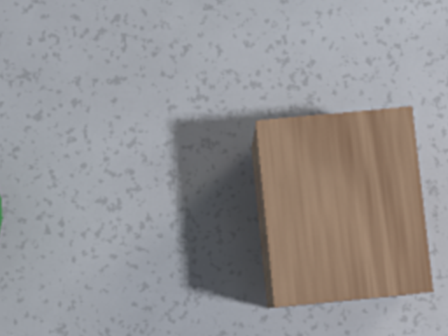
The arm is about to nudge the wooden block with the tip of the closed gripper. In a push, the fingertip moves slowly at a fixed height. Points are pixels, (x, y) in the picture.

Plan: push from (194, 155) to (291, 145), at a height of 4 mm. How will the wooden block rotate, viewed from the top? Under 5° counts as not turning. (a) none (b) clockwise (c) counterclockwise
b
